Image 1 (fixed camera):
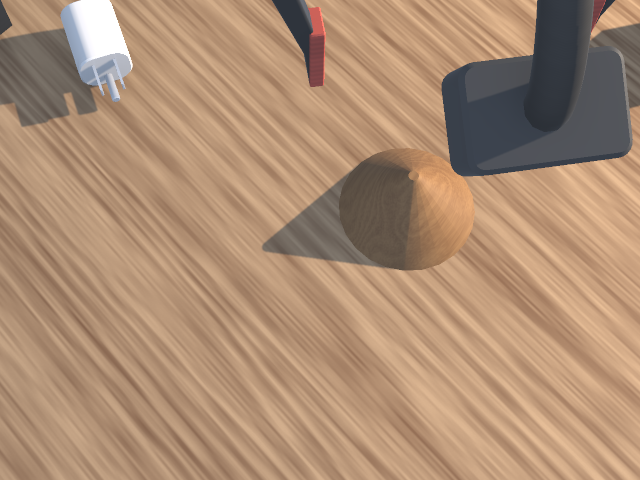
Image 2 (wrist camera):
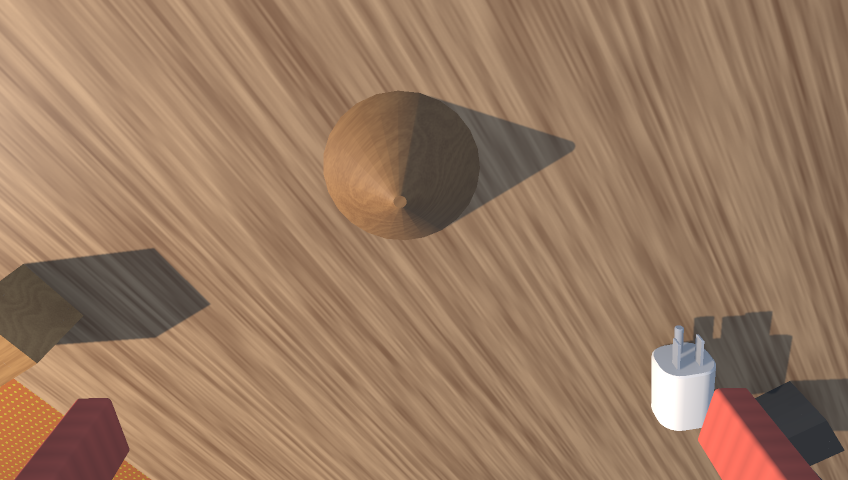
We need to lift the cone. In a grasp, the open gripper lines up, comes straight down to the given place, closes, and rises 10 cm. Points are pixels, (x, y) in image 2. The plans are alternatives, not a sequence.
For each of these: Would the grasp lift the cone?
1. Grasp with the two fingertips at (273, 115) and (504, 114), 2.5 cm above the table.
No
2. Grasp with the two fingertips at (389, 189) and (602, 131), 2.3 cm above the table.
No
